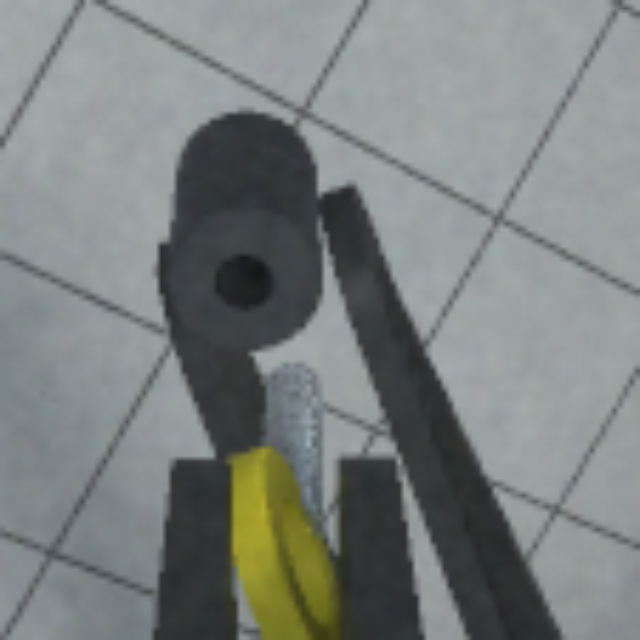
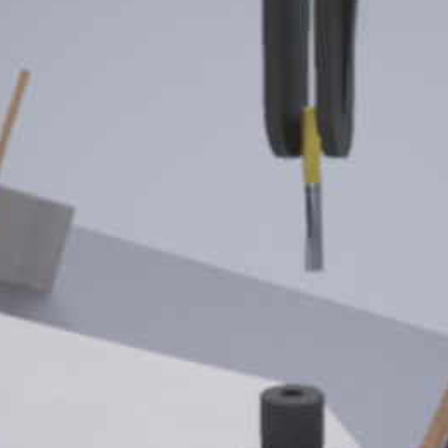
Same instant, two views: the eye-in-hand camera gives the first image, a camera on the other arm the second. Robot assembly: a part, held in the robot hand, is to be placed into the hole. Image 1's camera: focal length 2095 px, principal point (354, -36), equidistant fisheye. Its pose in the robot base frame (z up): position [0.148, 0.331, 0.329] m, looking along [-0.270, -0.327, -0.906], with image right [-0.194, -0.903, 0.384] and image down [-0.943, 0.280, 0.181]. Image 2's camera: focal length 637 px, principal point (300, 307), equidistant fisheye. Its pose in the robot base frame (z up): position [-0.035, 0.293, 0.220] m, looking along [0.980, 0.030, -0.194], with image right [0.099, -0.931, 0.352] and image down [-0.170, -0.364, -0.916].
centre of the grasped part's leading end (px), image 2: (314, 271)
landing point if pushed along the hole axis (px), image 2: (313, 390)
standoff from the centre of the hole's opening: 23.3 mm
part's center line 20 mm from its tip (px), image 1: (288, 539)

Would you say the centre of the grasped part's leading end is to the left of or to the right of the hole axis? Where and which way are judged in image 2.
right

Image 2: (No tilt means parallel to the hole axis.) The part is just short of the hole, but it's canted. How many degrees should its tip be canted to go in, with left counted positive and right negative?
+2°

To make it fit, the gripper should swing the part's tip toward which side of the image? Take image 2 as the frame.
Left
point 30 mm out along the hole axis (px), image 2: (291, 235)
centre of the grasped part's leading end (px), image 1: (293, 386)
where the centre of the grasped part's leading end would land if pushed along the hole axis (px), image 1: (289, 252)
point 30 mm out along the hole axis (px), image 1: (241, 467)
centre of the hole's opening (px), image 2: (291, 393)
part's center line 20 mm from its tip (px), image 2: (311, 163)
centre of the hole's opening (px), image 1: (244, 282)

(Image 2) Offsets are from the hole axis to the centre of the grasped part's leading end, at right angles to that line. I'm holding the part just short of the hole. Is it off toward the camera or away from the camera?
It's off away from the camera.

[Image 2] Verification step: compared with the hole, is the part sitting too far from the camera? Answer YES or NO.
YES
